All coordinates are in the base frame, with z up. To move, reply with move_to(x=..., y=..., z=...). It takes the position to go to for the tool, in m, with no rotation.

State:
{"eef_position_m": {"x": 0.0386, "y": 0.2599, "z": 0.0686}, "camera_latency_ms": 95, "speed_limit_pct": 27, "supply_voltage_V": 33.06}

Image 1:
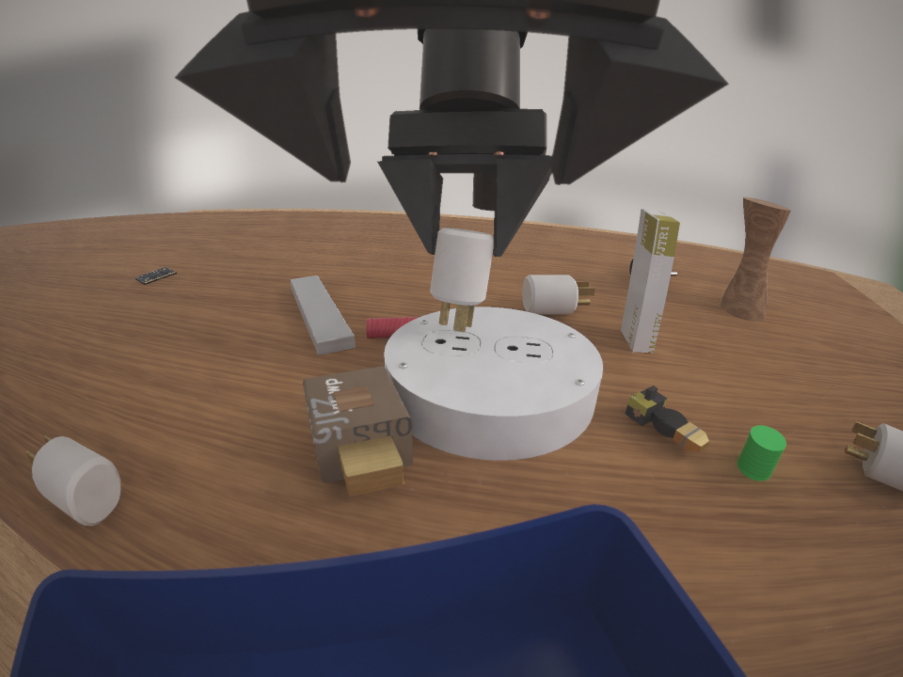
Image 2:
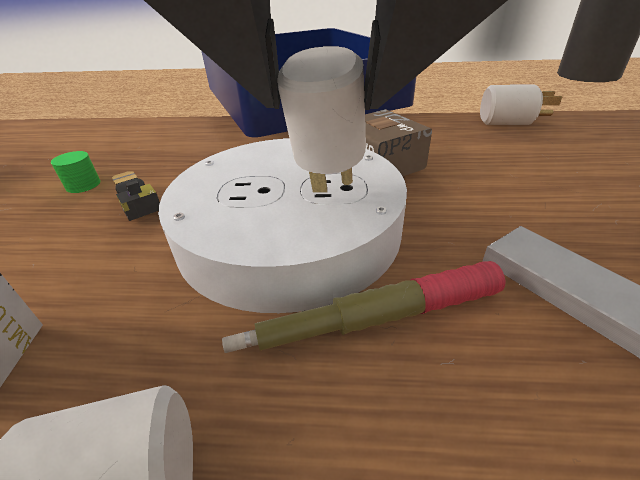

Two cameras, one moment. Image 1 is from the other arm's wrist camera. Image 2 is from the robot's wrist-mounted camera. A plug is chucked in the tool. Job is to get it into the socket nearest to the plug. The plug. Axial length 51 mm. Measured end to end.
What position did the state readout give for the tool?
{"x": 0.0386, "y": 0.2599, "z": 0.0686}
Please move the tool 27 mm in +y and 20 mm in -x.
move_to(x=0.0186, y=0.2869, z=0.0686)
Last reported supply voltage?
33.06 V
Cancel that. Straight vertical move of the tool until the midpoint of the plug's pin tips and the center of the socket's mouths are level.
move_to(x=0.0386, y=0.2599, z=0.0622)
